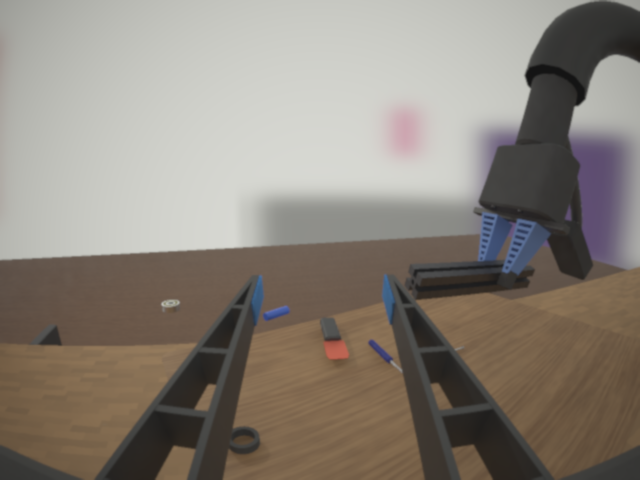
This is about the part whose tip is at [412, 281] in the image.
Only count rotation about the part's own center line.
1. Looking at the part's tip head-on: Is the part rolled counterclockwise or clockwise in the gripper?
Clockwise

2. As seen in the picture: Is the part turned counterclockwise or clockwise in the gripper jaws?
Clockwise

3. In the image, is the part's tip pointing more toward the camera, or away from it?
Toward
